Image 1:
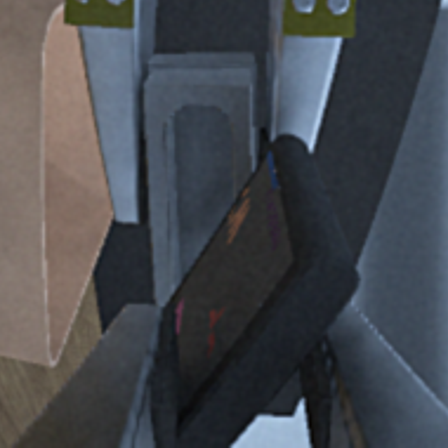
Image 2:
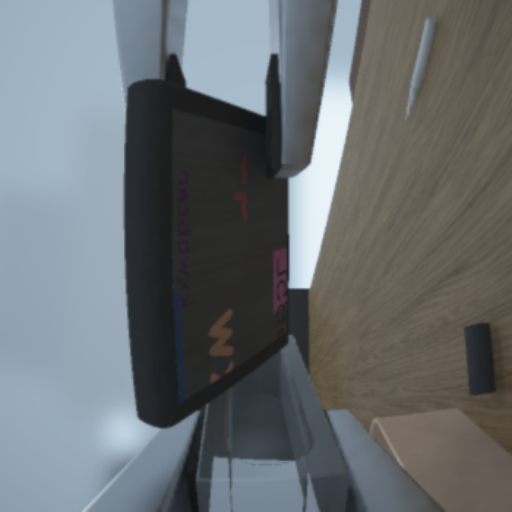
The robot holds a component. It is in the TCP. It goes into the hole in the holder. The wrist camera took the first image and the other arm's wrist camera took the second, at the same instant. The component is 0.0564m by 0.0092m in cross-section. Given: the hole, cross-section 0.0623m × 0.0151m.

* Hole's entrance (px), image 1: (202, 228)
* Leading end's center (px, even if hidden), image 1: (235, 232)
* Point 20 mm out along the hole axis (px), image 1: (198, 266)
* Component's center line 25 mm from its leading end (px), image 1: (236, 283)
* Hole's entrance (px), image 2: (261, 385)
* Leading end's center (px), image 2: (227, 376)
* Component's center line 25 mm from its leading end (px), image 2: (225, 276)
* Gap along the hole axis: 2.6 mm
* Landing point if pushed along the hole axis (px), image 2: (227, 385)
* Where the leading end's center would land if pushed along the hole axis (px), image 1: (235, 228)
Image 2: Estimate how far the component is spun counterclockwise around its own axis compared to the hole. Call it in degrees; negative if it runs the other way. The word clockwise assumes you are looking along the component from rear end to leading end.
-30.9
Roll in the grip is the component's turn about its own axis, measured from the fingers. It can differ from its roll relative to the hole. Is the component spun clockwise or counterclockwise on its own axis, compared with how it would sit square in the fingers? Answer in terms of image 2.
Clockwise
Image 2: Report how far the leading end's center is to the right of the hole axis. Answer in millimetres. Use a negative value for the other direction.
-8.0
